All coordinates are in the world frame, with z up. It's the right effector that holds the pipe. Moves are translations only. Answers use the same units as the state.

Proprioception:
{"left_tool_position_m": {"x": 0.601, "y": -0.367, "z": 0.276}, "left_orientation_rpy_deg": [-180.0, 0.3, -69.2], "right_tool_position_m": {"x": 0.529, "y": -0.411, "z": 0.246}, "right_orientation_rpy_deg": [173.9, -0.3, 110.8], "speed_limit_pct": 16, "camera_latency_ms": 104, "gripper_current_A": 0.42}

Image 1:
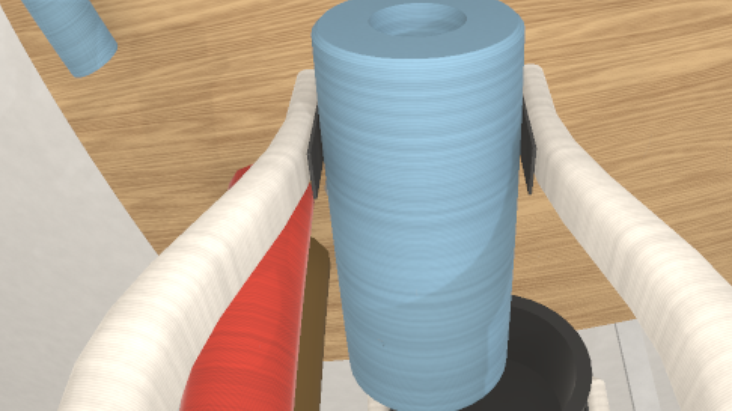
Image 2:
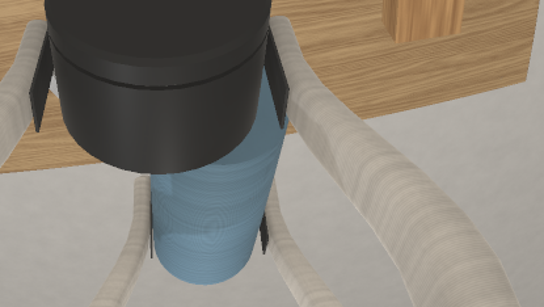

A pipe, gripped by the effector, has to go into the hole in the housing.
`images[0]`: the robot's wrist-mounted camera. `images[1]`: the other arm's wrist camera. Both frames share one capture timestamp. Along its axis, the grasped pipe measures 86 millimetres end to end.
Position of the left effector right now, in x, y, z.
{"x": 0.601, "y": -0.367, "z": 0.276}
